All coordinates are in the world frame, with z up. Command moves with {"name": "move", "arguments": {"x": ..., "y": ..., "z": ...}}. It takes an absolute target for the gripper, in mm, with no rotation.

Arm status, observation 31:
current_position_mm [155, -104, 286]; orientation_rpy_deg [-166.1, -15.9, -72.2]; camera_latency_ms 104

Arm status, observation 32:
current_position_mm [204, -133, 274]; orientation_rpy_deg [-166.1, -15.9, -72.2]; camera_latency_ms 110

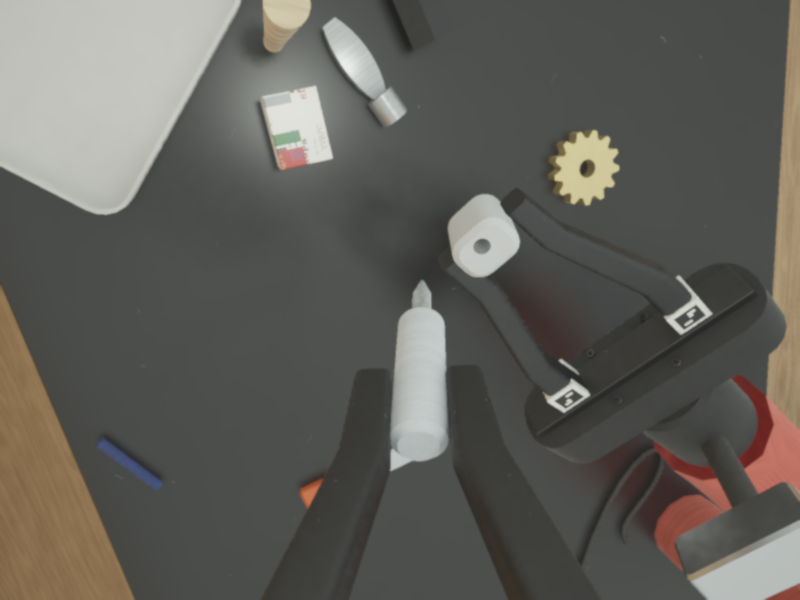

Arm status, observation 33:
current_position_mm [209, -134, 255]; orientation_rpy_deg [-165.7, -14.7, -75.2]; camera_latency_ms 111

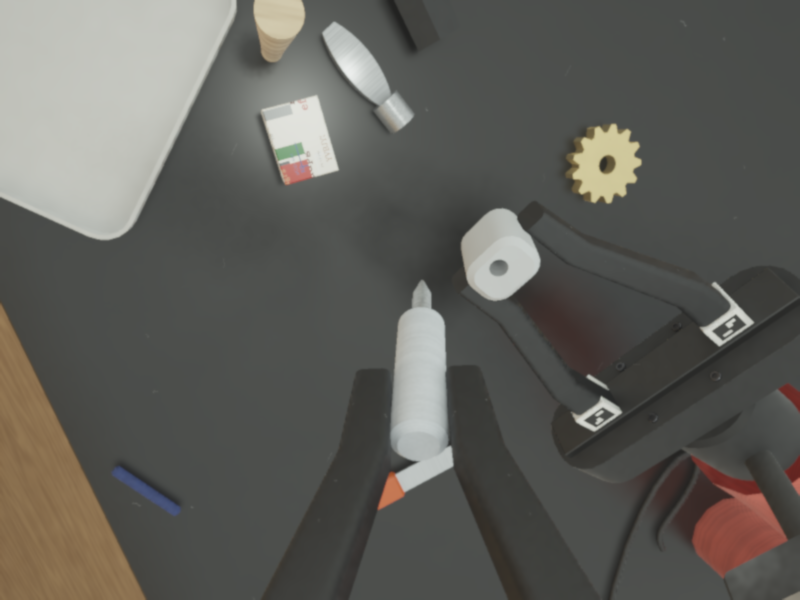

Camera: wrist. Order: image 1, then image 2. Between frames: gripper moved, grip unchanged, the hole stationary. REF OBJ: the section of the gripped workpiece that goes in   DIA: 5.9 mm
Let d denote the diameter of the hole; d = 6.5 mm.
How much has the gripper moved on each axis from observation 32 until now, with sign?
[5, -1, -19]
